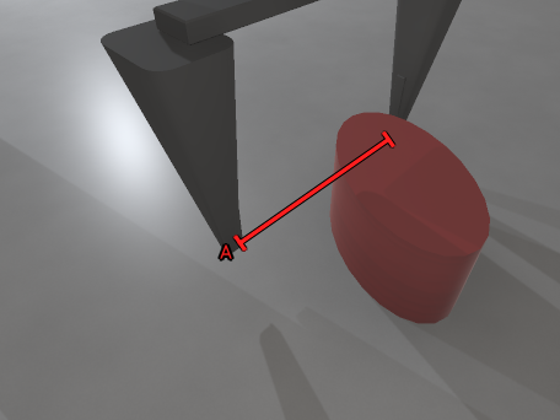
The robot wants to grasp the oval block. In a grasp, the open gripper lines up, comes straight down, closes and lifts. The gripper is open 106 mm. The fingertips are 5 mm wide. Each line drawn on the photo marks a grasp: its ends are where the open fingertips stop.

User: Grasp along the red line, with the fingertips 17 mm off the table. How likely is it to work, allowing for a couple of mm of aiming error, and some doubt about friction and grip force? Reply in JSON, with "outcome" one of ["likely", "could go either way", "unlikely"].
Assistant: {"outcome": "unlikely"}
